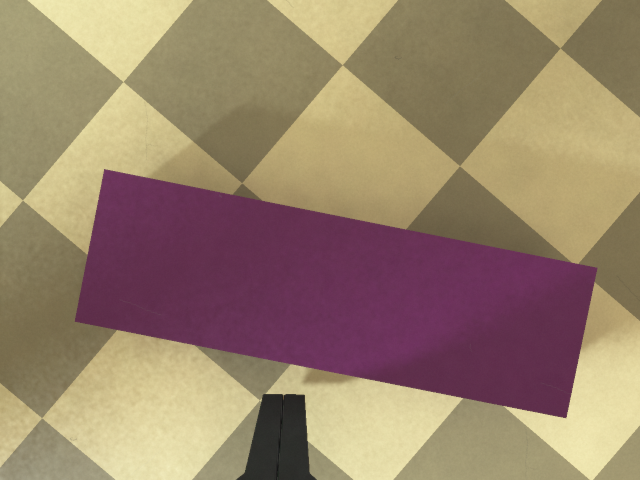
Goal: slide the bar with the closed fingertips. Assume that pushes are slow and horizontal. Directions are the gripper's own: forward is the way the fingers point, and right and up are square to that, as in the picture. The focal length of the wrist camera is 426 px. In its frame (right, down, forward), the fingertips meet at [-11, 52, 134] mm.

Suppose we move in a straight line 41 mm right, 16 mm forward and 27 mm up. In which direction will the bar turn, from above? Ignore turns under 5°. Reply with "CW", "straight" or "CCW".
CCW
